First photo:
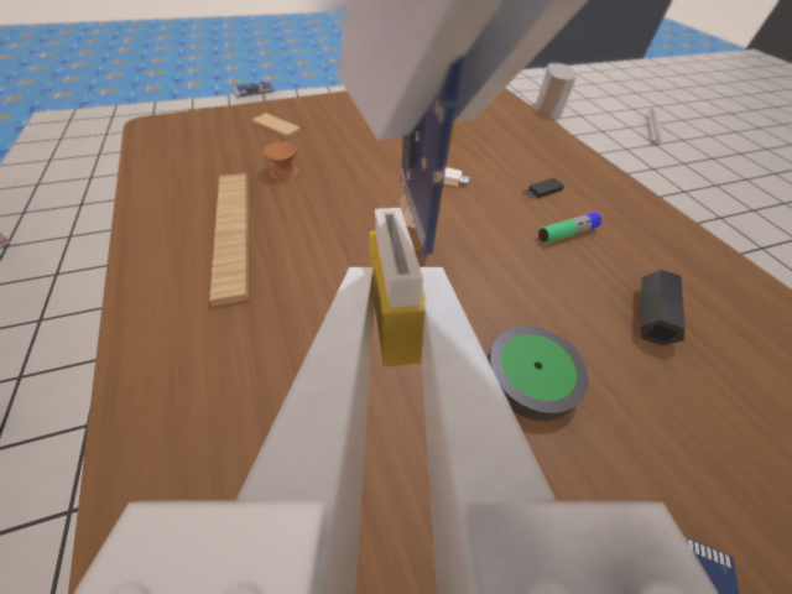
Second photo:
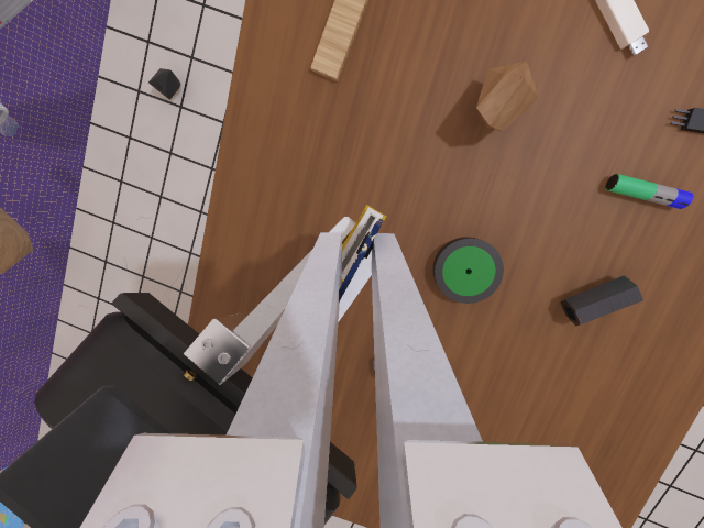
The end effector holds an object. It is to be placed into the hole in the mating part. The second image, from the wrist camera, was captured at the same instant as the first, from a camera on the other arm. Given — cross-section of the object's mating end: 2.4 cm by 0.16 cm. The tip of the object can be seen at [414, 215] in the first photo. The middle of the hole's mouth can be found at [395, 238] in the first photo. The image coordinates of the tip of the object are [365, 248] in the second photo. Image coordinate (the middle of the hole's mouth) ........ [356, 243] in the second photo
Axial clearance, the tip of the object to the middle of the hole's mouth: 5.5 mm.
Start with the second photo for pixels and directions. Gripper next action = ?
Tilt the object's tail end 6° right and 9° toward the top of the picture, pivoting on its tip. Roll it 2° clockwise, as seen from its tail end. Shift the object 0.34 cm left and 0.20 cm toward the top of the picture. Then push it straight in.
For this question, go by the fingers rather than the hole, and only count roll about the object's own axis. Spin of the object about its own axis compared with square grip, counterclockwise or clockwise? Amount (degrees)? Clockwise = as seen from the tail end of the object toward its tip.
27° clockwise
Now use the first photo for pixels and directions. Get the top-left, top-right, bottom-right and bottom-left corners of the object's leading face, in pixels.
[400, 182], [407, 181], [432, 254], [424, 255]
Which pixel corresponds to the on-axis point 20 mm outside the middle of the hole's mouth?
[398, 143]
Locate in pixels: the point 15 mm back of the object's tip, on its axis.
[421, 146]
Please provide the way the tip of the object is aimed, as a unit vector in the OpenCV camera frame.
[-0.03, 0.62, 0.78]
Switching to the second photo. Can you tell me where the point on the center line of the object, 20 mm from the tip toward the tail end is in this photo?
[360, 256]
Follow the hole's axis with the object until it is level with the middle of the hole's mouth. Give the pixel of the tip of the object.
[365, 248]
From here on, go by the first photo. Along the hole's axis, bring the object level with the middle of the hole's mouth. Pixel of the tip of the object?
[413, 237]
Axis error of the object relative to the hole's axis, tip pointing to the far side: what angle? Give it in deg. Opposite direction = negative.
+10
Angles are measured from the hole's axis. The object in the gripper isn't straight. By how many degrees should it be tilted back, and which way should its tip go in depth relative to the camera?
10°, tip toward the camera
